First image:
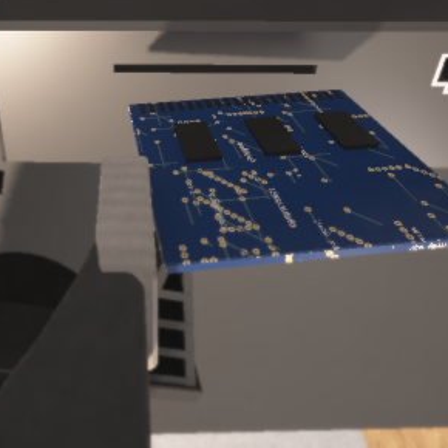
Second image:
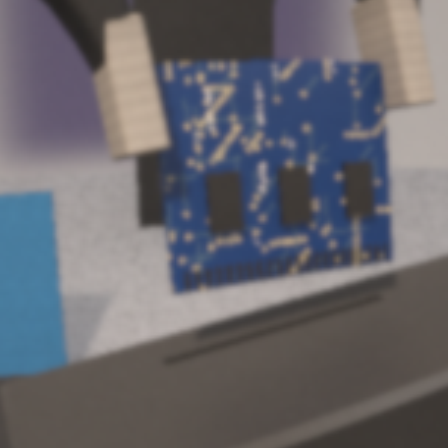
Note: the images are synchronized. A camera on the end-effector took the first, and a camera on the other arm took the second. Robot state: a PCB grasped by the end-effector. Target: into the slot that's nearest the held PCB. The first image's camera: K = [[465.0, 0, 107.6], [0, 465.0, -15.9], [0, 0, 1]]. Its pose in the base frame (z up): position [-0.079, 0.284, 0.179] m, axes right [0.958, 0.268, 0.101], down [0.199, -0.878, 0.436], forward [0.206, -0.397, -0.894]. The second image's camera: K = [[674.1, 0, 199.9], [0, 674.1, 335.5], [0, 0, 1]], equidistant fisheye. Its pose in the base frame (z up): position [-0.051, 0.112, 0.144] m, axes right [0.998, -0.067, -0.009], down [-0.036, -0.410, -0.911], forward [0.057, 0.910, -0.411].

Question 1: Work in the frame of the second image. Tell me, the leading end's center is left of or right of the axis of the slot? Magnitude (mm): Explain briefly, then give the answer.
Leading end at [290, 276], slot at [280, 327]
Gap along the axis ≈ 10.2 mm
Pushed straight in, it lands at [294, 324]
Its miss has a component of 15.0 px right
Scale that way ≈ 5.14 px/mm
Offset = 15.0 / 5.14 = 2.9 mm
Final answer: 2.9 mm right

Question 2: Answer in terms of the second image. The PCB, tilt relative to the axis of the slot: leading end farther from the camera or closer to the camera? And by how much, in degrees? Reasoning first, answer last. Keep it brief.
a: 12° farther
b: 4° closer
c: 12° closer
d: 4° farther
If it were straight, the PCB would be seen about 67° from end-on
It's seen about 79° from end-on
Its tail end leans 79 - 67 = 12° farther from the camera, so its leading end points closer to the camera
Final answer: c

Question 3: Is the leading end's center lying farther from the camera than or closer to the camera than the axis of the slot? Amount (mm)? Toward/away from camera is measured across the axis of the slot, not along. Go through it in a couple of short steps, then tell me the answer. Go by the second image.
The second image: leading end at [290, 276], slot at [280, 327]
The first image: leading end at [235, 99], slot at [214, 68]
Let g be the gap along the axis, d the offset away from the second image's camera, and s the offset to the right in the second image
s ≈ 2.9 mm
In the second image it looks 9.4 mm out along the axis: 0.89 g + 0.45 d - 0.01 s = 9.4
In the first image it looks 7.4 mm out along the axis: 0.61 g - 0.58 d + 0.53 s = 7.4
Solving: g = 10.3 mm, d = 0.7 mm
Final answer: 0.7 mm farther

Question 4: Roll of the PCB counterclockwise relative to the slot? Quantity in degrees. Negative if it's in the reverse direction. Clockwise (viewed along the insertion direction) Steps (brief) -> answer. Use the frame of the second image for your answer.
Across its leading end, its midline runs from [175, 294] to [389, 261]
Matched to the slot, that would run from [174, 294] to [390, 261]
So it's rolled about 1° counterclockwise
Final answer: 1

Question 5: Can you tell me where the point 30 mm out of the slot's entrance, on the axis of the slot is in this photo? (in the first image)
[243, 170]

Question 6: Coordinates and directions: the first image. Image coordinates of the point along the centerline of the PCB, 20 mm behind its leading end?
[274, 158]

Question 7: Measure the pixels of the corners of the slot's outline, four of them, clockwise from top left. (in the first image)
[113, 63], [317, 65], [315, 73], [113, 72]

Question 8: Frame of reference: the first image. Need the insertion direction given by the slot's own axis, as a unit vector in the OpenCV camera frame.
[0.03, -0.44, 0.90]

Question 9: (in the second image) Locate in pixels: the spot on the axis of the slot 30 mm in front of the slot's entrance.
[264, 176]

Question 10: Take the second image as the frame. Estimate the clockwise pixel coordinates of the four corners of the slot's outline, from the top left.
[162, 359], [378, 294], [384, 298], [166, 365]

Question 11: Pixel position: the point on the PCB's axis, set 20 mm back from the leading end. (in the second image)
[283, 169]

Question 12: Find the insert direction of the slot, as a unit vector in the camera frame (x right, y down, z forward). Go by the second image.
[0.14, 0.88, 0.45]

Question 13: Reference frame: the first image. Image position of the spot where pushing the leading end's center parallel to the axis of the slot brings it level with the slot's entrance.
[226, 70]

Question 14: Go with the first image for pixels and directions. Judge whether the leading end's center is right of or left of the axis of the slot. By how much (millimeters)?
2.6 mm right
